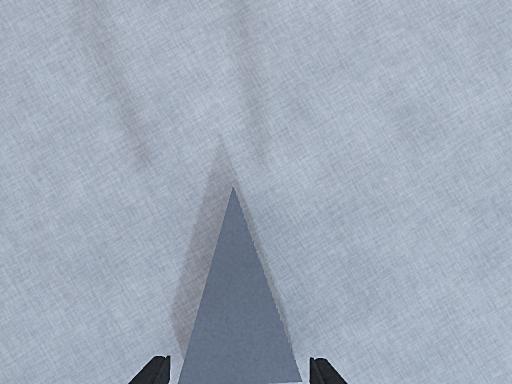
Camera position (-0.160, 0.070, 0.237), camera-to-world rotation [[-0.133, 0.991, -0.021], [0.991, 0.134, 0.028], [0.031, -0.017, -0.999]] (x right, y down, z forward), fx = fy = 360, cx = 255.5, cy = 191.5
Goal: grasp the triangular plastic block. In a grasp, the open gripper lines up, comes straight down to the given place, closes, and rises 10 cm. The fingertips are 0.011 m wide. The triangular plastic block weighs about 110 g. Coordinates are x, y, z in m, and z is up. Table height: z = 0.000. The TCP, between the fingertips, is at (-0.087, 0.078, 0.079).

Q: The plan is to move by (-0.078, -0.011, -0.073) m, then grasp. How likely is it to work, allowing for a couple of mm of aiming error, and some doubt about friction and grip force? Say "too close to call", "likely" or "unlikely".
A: too close to call

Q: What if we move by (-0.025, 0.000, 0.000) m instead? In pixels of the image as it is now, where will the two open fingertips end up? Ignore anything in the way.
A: (178, 308) and (316, 310)

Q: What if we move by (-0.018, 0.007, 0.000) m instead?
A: (192, 327) and (330, 329)

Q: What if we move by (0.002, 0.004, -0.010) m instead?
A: (182, 362) and (312, 363)

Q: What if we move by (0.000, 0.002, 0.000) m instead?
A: (174, 367) and (313, 369)

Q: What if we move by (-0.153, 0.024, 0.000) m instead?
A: (273, 26) and (407, 32)

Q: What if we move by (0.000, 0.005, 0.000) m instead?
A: (182, 369) and (321, 371)
